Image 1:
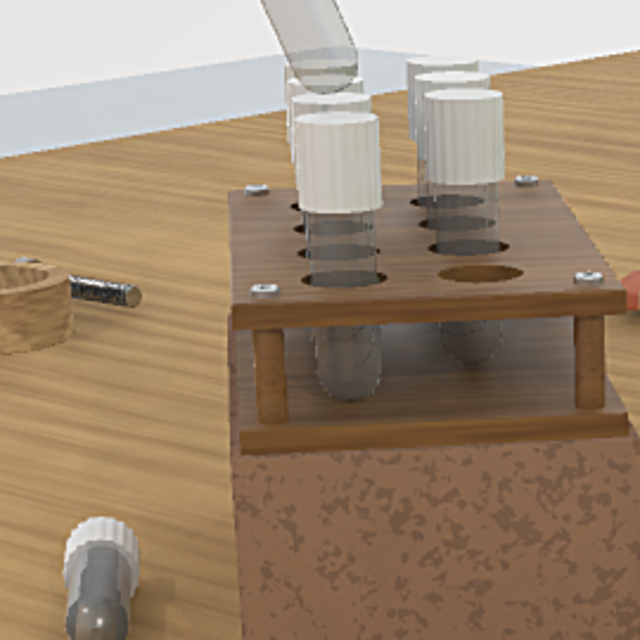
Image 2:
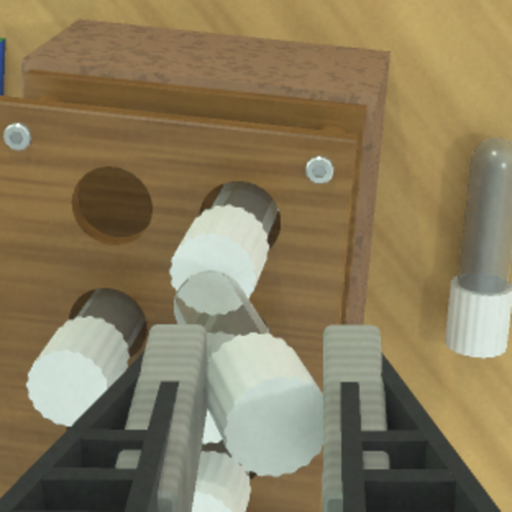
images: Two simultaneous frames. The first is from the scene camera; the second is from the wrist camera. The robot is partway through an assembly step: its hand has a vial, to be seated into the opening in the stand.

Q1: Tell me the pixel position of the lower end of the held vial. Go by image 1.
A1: (338, 90)
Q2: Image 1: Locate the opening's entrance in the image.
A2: (480, 273)
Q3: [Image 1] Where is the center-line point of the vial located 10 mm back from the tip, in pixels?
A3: (312, 32)
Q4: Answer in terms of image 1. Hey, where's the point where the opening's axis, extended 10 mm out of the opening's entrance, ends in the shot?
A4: (478, 212)
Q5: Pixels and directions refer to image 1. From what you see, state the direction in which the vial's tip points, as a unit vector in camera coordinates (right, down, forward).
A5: [0.37, 0.83, 0.43]
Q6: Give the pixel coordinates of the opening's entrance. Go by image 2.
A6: (112, 206)
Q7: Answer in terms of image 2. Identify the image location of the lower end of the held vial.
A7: (203, 293)
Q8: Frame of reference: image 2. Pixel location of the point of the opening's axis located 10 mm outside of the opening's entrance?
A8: (97, 225)
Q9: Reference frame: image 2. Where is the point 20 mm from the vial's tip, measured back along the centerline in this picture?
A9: (231, 344)
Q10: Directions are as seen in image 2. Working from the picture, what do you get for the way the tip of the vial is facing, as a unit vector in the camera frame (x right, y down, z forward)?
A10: [-0.28, -0.30, 0.91]
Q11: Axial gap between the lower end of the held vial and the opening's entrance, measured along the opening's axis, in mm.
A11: 30 mm
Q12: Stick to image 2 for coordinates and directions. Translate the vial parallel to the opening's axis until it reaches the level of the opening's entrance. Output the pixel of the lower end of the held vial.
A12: (235, 229)
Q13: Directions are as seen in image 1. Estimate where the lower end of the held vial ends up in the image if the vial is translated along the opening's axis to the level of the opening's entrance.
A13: (348, 276)
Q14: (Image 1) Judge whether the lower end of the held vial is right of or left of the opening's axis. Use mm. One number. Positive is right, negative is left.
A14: -22
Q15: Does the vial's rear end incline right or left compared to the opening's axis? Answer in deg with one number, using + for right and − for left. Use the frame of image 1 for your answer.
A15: -22
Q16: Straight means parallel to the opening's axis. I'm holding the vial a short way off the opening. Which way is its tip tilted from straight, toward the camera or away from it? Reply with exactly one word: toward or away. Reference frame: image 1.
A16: away
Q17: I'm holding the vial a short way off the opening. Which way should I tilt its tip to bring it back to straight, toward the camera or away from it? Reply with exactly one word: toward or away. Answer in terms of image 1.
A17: toward
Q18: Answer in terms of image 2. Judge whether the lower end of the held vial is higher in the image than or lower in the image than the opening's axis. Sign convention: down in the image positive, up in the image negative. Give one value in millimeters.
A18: +3
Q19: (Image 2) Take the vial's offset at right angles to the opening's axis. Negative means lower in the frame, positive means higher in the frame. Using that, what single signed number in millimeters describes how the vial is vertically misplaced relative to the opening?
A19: -3 mm
